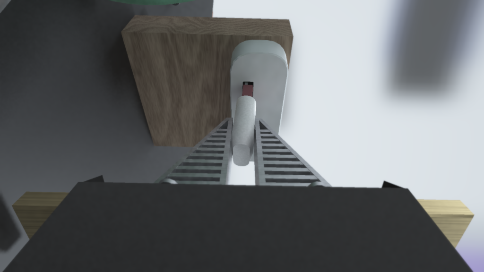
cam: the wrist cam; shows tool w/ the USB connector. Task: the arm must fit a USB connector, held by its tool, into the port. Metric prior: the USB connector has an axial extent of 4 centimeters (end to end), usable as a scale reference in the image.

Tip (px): (247,95)
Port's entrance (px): (247,92)
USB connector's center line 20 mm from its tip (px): (244,121)
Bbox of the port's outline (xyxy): [242, 81, 253, 103]
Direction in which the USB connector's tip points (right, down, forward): [0.08, -0.68, 0.73]
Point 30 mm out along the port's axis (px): (246,134)
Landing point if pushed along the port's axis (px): (247,93)
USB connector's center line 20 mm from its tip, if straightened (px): (247,121)
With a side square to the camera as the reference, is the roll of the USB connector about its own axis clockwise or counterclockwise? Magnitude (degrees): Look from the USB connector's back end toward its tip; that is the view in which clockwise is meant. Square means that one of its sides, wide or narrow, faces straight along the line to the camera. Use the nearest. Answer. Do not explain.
Counterclockwise, 4°
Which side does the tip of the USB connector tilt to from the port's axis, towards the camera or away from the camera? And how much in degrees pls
0°
